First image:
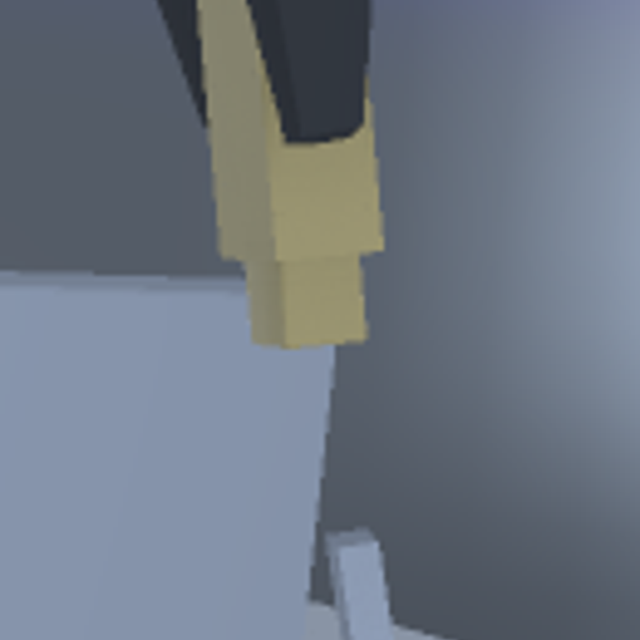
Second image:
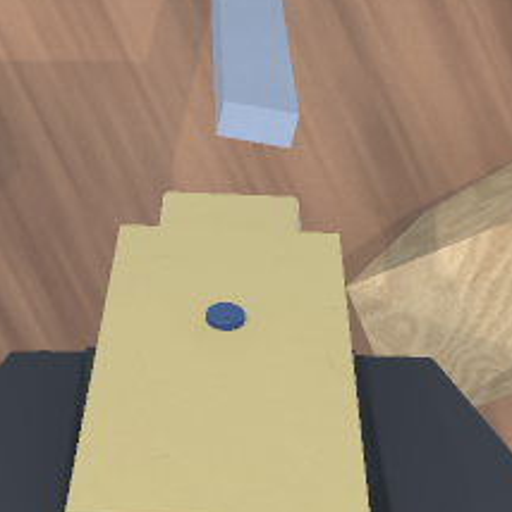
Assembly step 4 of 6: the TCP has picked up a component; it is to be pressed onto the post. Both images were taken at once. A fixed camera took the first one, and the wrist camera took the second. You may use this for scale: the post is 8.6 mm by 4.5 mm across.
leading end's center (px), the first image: (309, 343)
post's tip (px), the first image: (351, 538)
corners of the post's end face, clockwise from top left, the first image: (325, 535), (366, 528), (378, 541), (337, 548)
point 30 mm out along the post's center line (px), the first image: (310, 264)
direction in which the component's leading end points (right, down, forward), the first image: [0.09, 1.00, -0.04]
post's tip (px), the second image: (257, 124)
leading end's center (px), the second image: (229, 233)
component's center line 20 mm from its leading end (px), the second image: (225, 352)
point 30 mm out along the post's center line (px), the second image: (272, 286)
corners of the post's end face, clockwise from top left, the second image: (224, 101), (299, 114), (290, 148), (216, 135)
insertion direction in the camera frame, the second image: [0.02, -0.41, 0.91]
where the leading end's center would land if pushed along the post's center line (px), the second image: (224, 126)
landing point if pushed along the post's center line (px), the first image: (338, 534)

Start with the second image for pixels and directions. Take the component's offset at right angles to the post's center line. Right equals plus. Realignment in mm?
4 mm

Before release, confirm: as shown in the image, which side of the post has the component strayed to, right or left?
Left

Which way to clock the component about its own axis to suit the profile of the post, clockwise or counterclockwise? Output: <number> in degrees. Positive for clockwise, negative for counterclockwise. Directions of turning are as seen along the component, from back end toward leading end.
11

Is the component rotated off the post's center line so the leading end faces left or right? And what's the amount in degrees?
right, 2°

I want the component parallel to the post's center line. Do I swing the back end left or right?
right

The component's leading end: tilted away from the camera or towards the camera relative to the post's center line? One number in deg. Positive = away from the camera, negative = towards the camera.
5

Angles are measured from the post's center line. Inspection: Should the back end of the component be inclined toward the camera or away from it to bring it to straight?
The back end should be inclined 5° away from the camera.

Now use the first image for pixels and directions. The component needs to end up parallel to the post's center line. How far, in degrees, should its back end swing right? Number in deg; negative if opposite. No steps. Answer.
-3
